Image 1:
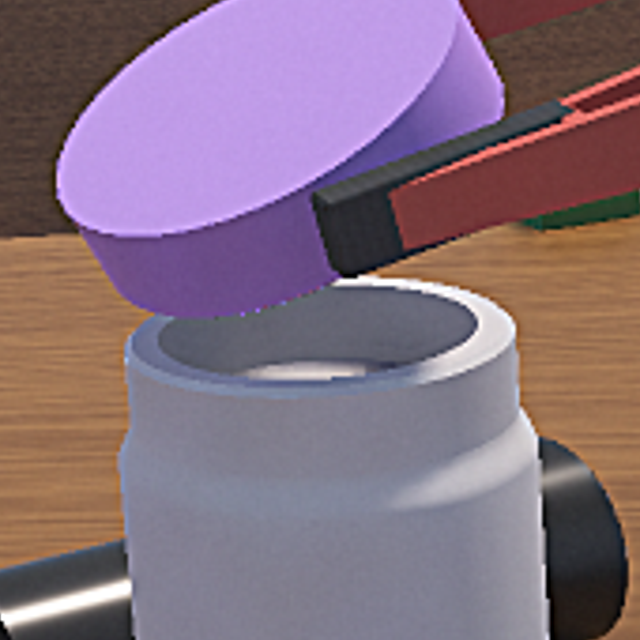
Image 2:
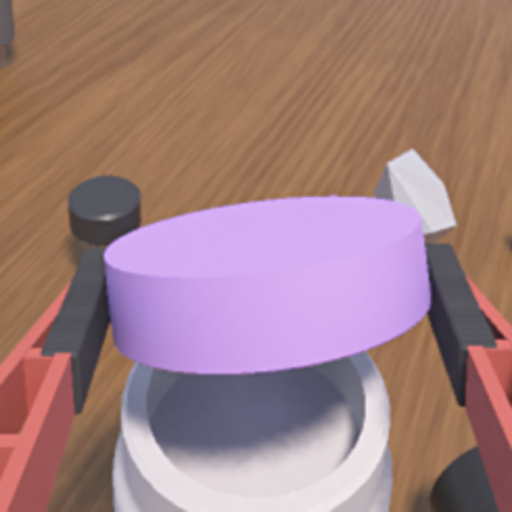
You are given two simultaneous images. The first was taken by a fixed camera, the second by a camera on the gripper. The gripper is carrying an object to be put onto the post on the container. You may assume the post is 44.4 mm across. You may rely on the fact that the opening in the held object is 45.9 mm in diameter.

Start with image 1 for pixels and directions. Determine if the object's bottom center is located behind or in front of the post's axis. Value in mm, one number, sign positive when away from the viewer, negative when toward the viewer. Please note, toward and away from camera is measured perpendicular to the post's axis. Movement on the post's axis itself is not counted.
1.7
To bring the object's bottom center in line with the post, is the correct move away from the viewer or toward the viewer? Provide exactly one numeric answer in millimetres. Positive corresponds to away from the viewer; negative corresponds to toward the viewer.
-1.7
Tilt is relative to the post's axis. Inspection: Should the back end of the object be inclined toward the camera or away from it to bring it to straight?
The back end should be inclined 18° away from the camera.
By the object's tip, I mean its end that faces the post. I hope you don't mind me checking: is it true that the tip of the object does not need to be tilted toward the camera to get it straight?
No
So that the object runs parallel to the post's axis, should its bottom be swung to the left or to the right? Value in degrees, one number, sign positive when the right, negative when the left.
-22
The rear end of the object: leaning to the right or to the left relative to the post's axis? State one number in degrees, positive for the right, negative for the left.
-22
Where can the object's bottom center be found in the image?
(298, 176)
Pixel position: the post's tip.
(315, 329)
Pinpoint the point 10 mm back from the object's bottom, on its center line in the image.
(260, 110)
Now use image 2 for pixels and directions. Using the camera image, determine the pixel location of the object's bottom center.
(272, 310)
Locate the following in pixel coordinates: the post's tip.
(256, 394)
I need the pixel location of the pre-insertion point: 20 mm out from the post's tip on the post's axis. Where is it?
(261, 301)
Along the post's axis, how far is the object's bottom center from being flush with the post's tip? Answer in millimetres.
18.2 mm
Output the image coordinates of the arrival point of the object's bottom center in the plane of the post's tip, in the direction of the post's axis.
(267, 394)
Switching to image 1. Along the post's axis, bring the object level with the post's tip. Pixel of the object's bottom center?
(309, 325)
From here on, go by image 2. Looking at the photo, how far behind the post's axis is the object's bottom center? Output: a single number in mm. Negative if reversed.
0.1
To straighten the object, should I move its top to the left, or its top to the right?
Top to the right
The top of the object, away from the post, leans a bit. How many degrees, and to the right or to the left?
9° to the left
